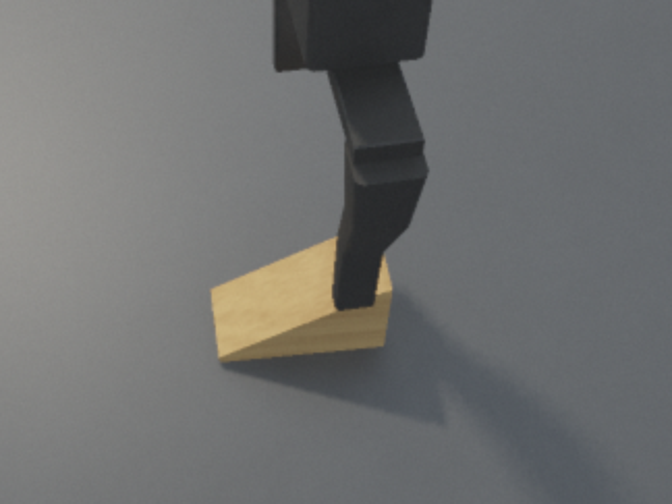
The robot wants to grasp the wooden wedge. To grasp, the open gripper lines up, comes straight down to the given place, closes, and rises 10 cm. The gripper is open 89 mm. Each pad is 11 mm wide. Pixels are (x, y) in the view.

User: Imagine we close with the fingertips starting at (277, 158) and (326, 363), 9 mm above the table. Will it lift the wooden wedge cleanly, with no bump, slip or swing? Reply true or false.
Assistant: true
